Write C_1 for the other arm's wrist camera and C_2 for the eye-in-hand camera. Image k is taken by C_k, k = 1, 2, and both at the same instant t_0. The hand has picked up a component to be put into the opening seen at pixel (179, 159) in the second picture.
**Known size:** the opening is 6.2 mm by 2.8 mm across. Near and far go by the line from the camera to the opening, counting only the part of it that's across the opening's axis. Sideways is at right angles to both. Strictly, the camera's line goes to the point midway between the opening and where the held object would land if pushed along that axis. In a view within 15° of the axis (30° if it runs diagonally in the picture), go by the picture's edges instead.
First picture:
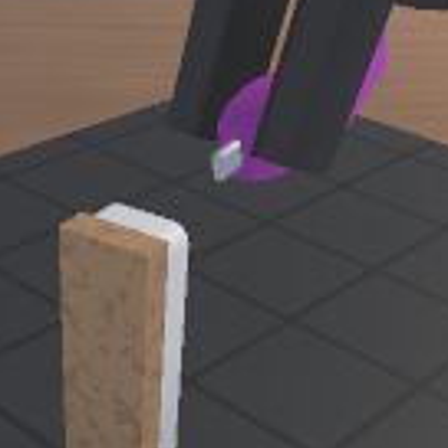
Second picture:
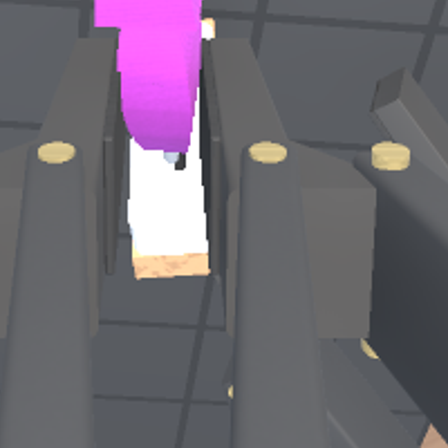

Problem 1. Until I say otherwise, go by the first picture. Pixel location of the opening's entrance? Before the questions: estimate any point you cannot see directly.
(151, 289)
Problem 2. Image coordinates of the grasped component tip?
(218, 167)
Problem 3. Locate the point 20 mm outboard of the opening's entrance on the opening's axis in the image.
(203, 250)
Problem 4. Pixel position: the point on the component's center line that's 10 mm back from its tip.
(243, 147)
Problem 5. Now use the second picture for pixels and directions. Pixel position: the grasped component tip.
(172, 150)
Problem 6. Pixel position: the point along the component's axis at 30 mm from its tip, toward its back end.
(158, 36)
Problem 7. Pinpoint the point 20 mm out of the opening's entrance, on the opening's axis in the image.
(169, 90)
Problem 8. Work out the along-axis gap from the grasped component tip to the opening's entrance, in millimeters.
22.3 mm
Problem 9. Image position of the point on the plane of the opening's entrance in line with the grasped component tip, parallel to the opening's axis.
(184, 230)
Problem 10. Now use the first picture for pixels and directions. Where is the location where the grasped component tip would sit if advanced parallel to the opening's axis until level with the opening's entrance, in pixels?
(158, 207)
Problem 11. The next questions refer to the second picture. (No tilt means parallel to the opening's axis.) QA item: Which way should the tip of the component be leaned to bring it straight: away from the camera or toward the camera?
The tip should be leaned 6° toward the camera.
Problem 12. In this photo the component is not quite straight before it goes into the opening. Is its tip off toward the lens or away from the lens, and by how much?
Away from the lens, 6°
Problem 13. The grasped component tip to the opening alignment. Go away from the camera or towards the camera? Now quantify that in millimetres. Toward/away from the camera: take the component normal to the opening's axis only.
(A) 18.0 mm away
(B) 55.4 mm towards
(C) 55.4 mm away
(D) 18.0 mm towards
A
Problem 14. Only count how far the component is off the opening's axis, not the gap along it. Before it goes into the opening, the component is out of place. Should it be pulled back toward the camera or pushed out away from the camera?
Pushed out
